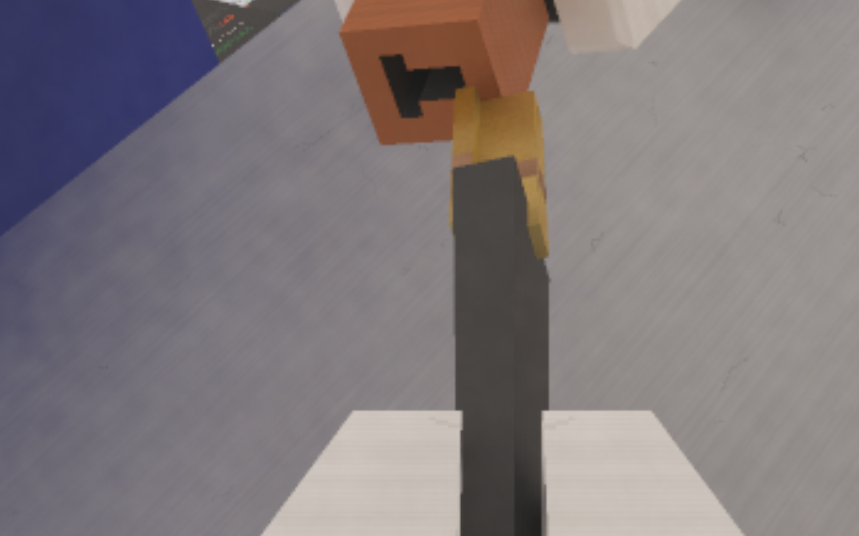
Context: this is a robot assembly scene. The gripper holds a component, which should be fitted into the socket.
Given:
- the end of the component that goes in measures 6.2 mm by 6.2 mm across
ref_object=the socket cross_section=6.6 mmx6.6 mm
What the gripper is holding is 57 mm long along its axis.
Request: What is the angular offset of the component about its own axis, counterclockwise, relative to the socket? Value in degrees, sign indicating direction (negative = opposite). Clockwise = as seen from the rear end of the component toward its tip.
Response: -0.1
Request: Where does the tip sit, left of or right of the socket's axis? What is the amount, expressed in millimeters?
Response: right, 6 mm
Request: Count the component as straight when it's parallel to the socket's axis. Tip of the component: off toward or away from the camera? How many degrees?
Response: Away, 12.0°
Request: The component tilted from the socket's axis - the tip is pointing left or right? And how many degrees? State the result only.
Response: left, 8.6°
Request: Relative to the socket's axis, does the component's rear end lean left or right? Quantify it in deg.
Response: right, 8.6°
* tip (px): (501, 112)
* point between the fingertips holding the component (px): (502, 496)
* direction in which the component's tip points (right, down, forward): [0.01, -0.38, 0.93]
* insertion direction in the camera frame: [0.21, -0.51, 0.84]
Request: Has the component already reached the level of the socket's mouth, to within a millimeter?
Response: yes
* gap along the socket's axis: 1 mm
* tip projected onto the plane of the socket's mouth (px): (503, 104)
